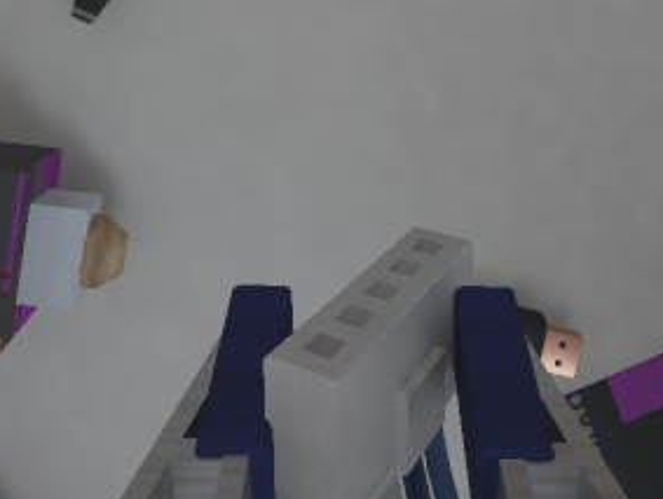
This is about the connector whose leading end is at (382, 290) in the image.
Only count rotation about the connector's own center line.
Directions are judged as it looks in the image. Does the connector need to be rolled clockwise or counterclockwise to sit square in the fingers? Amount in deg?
30° counterclockwise
